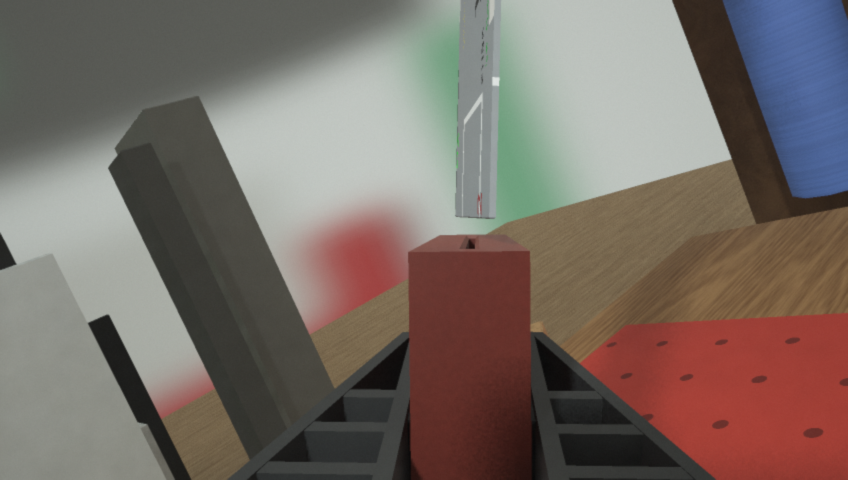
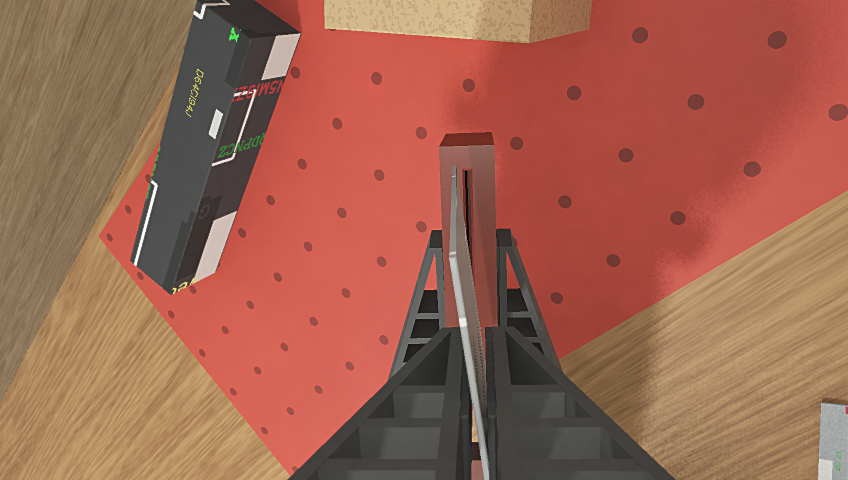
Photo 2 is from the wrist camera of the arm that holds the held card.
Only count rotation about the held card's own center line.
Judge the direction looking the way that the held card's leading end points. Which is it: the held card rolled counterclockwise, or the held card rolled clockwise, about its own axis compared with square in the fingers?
Counterclockwise
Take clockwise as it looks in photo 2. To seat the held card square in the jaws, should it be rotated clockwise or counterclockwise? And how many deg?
Clockwise, 6.7°
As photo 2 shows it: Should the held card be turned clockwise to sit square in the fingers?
Yes
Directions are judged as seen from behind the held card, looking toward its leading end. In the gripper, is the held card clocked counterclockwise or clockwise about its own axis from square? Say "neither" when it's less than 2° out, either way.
Counterclockwise
